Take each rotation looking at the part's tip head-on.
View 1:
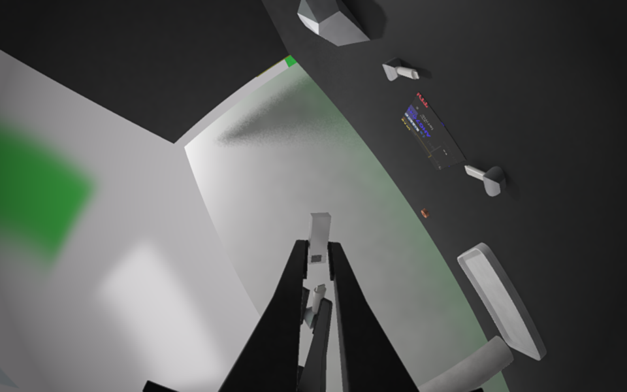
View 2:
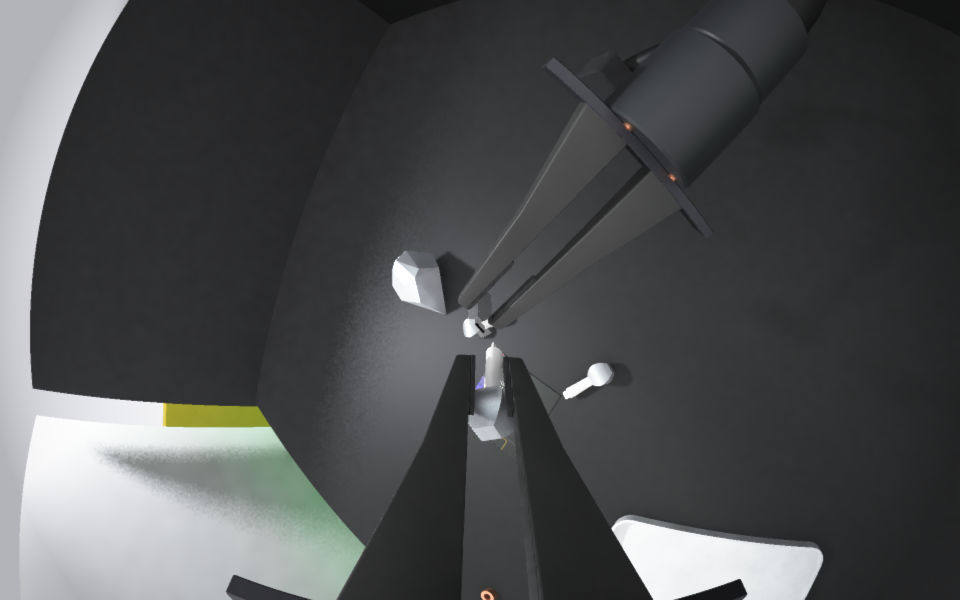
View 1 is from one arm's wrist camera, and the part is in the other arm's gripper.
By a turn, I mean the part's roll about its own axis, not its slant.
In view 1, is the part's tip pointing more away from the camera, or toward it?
toward
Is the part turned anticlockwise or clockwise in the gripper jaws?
clockwise
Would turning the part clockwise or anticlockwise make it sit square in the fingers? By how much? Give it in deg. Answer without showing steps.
anticlockwise, 26°
